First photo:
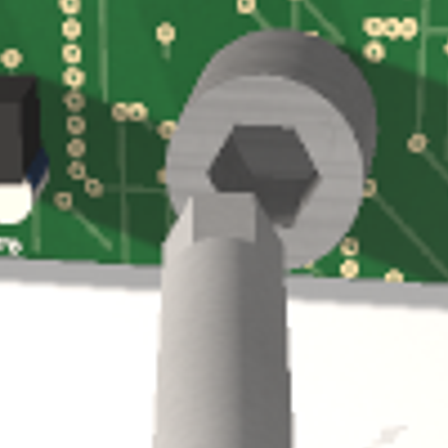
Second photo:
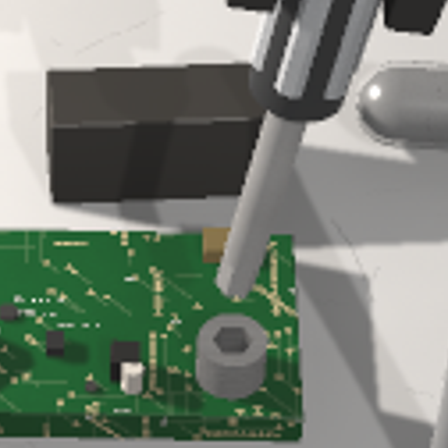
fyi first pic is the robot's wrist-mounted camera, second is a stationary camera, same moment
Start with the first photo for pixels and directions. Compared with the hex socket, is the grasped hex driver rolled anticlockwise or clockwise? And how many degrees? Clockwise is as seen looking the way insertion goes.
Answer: 0 degrees
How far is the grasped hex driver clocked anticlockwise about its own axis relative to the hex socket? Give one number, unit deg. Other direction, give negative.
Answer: 0
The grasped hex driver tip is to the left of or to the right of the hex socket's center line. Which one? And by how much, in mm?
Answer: 1.2 mm left
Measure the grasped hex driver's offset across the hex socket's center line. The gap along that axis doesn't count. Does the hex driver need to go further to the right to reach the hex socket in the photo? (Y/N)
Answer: Y
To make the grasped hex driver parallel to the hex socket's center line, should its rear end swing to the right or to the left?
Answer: Left
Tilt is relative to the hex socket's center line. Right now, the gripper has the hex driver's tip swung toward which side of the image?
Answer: Left
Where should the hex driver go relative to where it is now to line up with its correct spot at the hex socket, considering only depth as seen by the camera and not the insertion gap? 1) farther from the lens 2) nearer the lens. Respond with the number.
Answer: 1
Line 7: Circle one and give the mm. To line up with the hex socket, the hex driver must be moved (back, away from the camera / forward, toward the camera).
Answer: Back, away from the camera, 1.0 mm
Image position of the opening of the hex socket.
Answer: (264, 176)
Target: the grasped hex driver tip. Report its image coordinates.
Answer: (223, 241)
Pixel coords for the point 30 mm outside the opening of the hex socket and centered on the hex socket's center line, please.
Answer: (206, 330)
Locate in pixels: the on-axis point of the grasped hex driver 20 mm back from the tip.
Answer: (223, 357)
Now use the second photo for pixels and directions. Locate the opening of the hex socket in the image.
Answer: (232, 340)
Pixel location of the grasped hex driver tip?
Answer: (233, 286)
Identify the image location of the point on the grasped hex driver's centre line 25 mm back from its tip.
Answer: (257, 210)
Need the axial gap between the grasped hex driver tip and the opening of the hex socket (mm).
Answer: 17.1
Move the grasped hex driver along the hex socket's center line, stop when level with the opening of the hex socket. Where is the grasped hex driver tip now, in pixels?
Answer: (229, 335)
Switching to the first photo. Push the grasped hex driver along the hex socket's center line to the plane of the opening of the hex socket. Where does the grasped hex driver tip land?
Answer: (255, 159)
